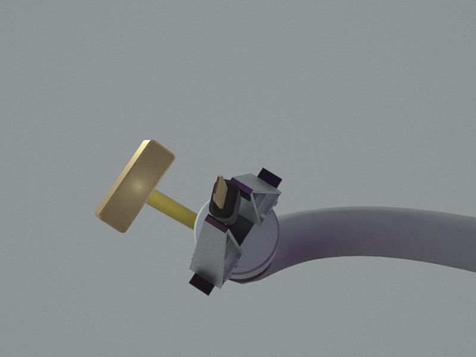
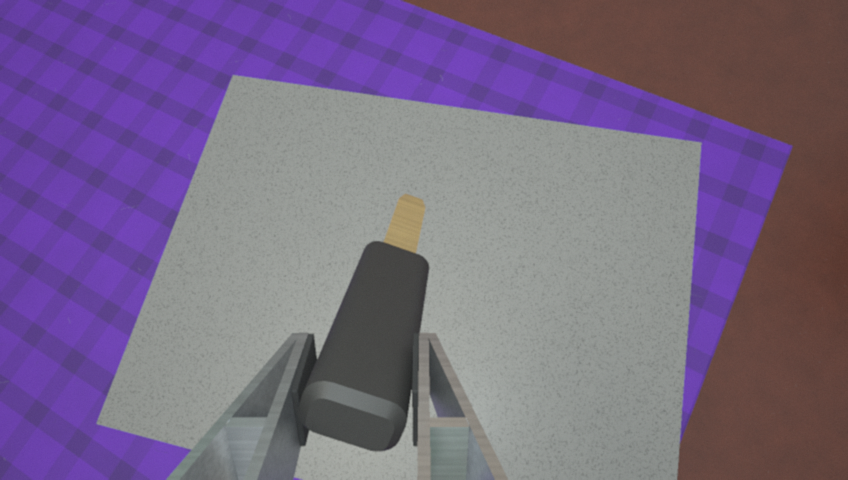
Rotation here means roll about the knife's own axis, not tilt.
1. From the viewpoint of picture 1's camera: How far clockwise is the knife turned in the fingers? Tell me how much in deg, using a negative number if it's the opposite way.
-19

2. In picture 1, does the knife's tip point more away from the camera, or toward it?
toward
